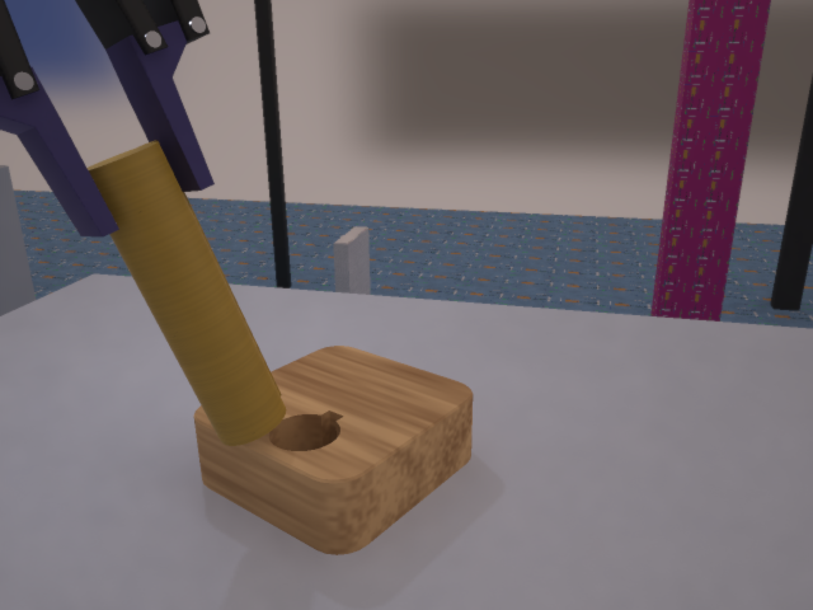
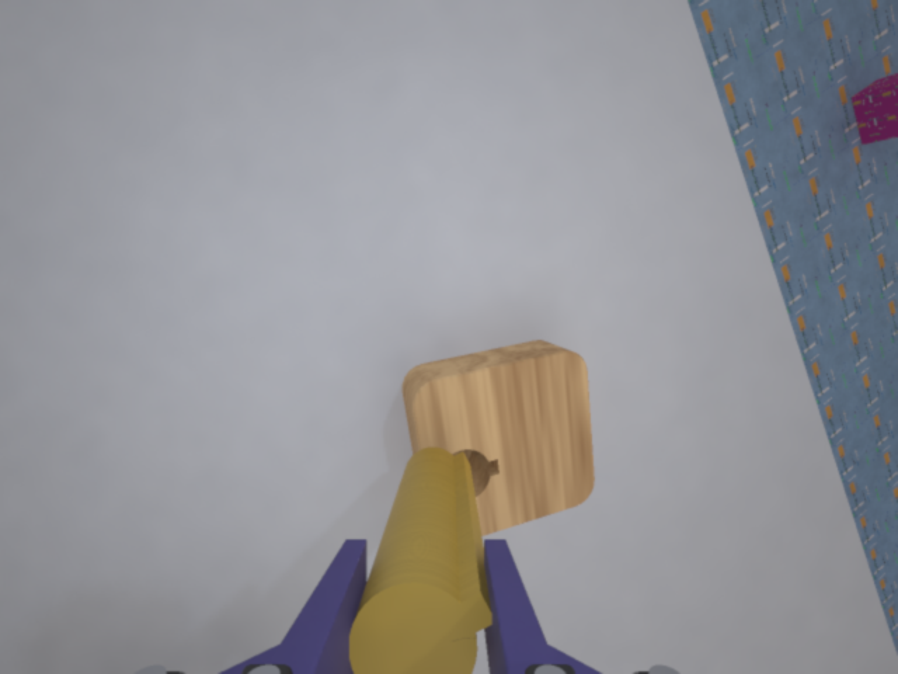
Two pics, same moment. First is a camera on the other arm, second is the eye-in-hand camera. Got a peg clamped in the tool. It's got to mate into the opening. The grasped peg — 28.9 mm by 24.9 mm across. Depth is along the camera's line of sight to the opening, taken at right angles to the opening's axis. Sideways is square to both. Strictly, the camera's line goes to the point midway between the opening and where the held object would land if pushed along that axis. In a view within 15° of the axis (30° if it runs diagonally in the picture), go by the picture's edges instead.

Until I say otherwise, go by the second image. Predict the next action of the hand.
Swing the peg's rear end 9° to the right and 16° away from the viewer, pivoting on its tip. Roll it 19° clockwise, as seen from its rear end. Move the peg 12 mm to the right and 13 mm away from the viewer. Then guide it straight in.

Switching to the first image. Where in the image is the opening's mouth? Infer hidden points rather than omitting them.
(304, 431)

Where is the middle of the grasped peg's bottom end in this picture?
(253, 423)

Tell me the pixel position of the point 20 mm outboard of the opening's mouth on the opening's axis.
(301, 382)

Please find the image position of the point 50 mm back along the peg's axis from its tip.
(190, 299)

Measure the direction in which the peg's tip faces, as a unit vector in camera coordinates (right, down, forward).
[0.32, 0.87, 0.38]

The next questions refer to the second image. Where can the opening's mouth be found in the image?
(464, 476)

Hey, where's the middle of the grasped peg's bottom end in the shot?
(432, 475)

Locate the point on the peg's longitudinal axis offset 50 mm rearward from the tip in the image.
(426, 529)

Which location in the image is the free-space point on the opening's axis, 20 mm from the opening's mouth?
(479, 499)

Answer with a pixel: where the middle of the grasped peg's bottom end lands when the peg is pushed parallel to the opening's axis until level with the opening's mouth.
(428, 467)

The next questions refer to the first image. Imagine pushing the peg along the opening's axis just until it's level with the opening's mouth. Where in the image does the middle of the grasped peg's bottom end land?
(254, 442)

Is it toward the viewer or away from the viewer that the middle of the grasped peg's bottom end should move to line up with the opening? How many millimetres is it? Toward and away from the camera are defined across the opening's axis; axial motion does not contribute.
away, 3 mm

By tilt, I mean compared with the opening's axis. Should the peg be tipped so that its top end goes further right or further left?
right

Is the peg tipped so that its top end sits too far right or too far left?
left
